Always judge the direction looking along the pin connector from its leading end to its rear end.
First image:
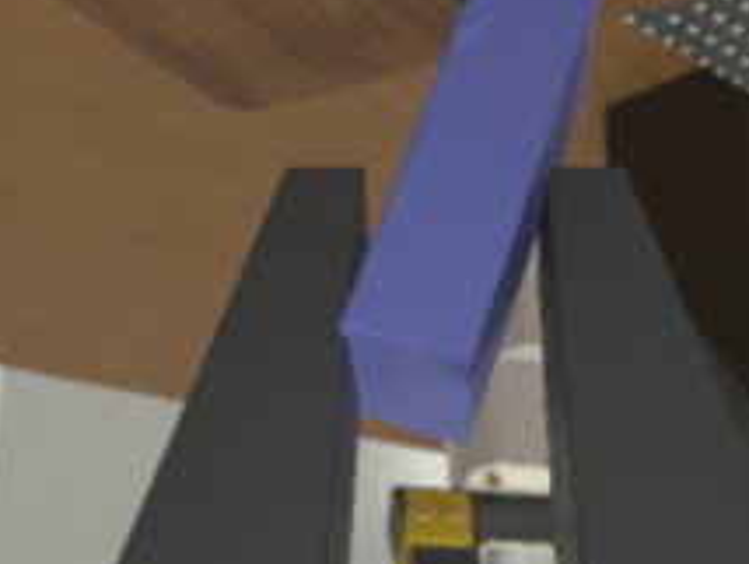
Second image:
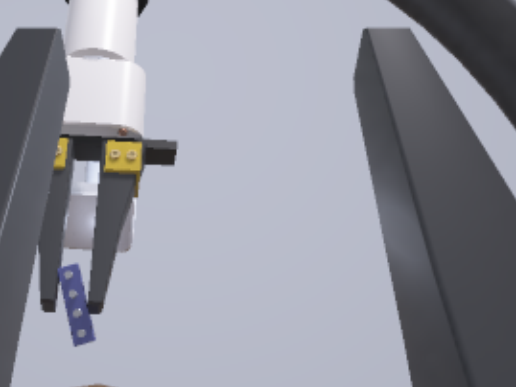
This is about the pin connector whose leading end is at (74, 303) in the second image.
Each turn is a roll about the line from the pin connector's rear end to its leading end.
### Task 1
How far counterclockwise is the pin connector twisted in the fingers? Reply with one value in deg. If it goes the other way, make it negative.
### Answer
18

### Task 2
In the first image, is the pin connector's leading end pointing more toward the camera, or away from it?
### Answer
away

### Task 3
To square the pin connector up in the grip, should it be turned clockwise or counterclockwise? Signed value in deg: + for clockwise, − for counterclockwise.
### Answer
18
